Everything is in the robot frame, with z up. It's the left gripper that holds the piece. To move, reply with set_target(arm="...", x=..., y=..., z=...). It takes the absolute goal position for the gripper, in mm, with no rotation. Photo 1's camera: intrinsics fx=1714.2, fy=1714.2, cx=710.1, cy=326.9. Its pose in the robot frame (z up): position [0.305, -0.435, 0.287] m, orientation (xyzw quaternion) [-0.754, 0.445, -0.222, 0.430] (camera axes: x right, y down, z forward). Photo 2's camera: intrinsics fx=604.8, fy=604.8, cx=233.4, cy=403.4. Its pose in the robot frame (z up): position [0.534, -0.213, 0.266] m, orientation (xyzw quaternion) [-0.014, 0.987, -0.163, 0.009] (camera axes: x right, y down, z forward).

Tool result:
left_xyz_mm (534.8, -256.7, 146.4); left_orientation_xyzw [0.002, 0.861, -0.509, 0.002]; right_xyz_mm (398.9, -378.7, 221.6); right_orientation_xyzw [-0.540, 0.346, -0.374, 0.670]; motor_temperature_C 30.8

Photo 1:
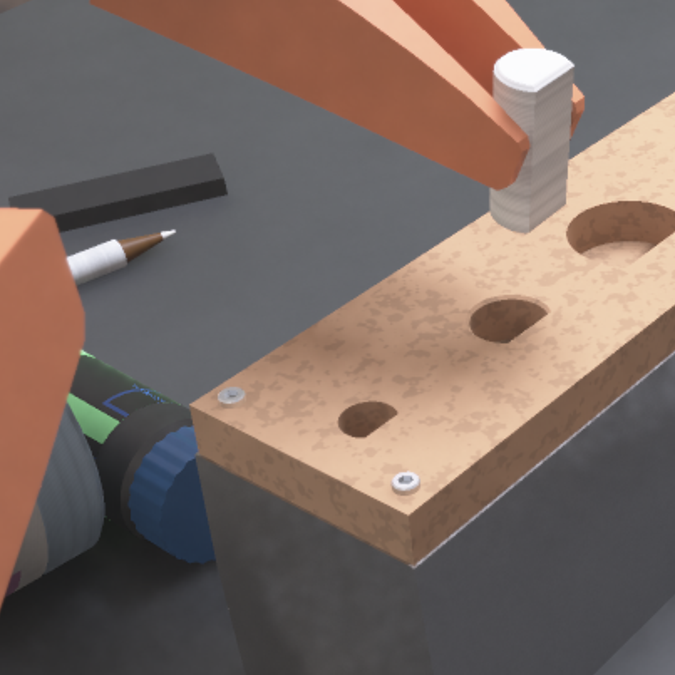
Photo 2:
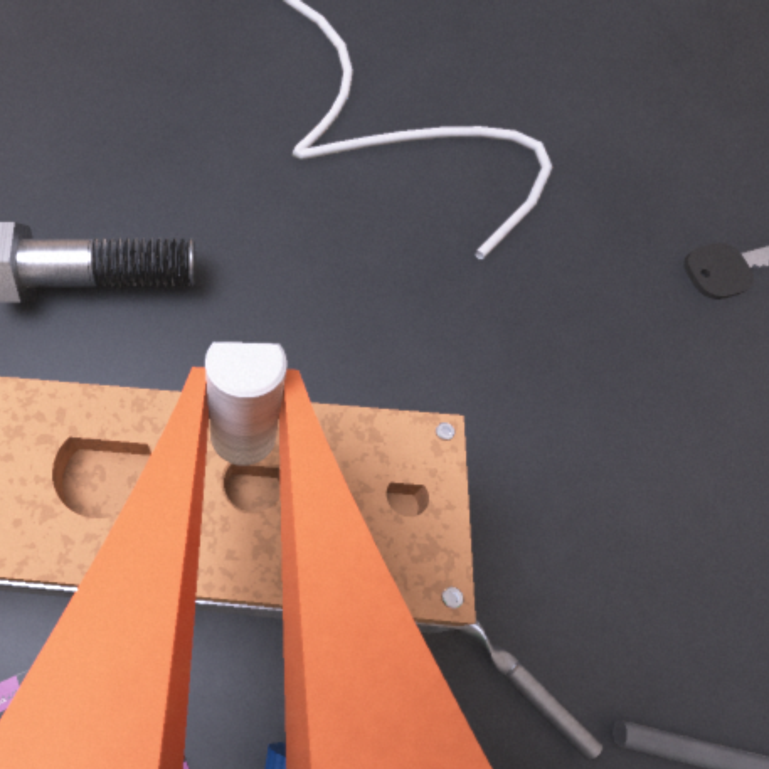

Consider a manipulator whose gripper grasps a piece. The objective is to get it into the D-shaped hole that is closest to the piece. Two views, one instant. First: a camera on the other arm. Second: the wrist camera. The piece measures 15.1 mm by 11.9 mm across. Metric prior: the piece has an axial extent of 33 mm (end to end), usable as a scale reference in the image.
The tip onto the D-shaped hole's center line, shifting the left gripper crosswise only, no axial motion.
set_target(arm="left", x=531.7, y=-252.7, z=146.7)
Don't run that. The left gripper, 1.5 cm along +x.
set_target(arm="left", x=549.8, y=-256.7, z=146.4)
